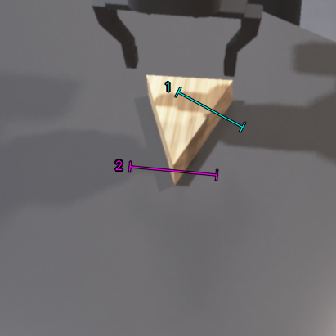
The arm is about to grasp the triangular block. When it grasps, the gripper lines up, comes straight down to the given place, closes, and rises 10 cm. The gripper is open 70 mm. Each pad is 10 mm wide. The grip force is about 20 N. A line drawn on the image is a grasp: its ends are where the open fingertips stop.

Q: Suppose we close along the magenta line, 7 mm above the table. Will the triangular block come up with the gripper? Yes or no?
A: Yes
